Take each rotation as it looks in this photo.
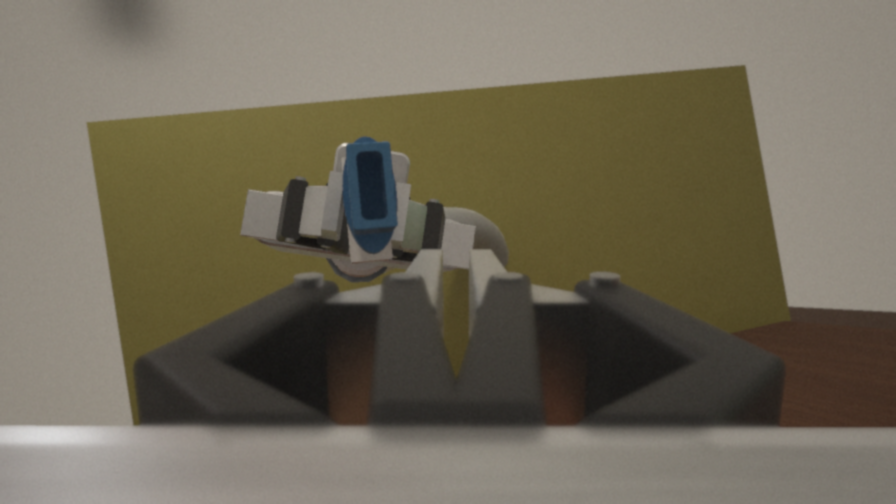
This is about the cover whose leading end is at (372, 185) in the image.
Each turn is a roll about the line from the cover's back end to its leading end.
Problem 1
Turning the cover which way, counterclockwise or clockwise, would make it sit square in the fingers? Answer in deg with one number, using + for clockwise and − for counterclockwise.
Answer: +14

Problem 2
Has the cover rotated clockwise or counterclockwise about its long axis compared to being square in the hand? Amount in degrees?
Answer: counterclockwise, 14°
